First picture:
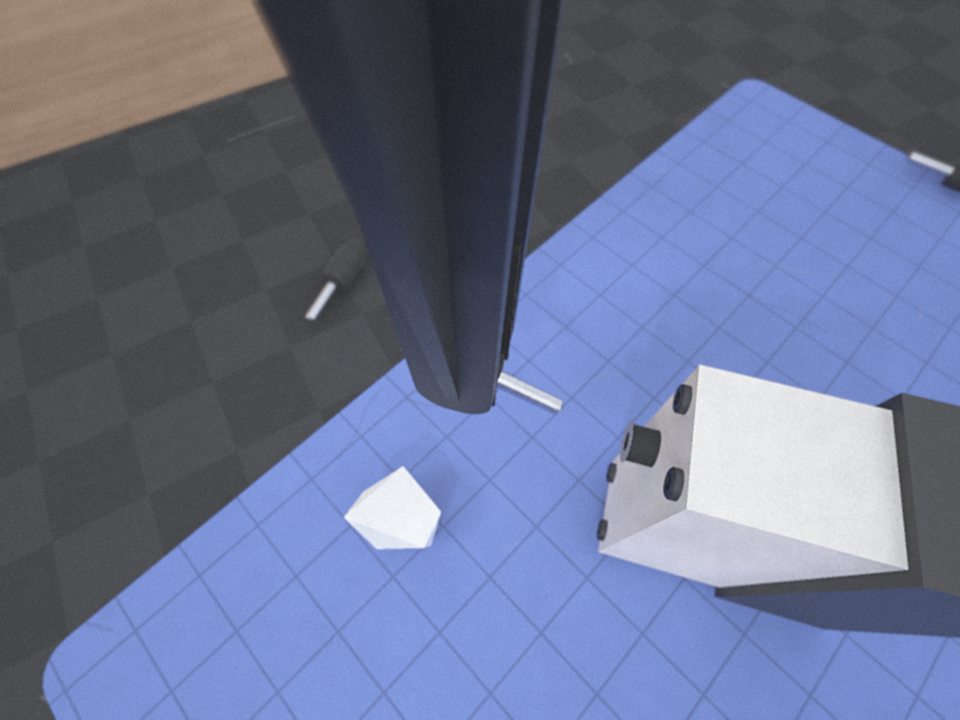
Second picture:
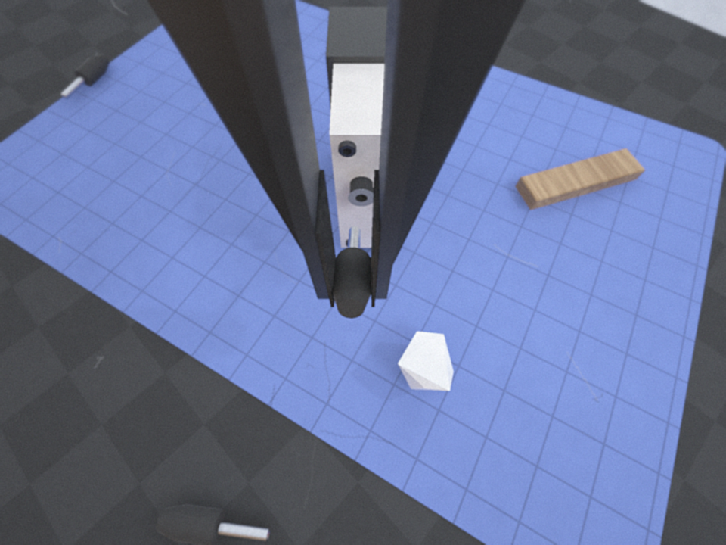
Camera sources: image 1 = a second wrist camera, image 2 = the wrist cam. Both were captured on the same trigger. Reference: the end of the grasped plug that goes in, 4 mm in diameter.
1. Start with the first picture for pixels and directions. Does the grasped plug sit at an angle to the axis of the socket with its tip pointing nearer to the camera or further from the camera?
Further
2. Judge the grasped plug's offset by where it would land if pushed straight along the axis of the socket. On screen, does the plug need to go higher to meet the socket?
No
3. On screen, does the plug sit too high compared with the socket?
Yes
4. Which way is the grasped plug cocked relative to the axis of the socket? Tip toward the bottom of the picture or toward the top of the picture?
Down
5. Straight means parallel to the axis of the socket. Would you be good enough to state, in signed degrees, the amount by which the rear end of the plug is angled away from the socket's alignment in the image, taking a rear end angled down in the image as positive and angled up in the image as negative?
-10°
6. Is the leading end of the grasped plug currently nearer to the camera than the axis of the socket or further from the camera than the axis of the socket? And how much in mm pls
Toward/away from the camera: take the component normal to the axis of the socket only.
Nearer, 3.3 mm
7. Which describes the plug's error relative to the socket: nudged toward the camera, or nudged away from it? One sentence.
It's nudged toward the camera.
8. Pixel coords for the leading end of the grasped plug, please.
[559, 407]
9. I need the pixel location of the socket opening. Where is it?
[626, 441]
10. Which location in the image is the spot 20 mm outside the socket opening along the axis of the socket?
[542, 419]
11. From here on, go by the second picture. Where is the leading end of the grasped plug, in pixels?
[354, 230]
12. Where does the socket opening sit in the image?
[361, 198]
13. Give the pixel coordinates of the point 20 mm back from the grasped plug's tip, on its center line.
[353, 265]
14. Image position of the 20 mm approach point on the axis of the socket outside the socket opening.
[361, 244]
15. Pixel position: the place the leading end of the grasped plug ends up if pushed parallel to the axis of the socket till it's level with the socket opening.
[355, 190]
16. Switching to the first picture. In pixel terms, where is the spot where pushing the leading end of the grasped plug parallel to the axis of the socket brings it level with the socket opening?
[633, 426]
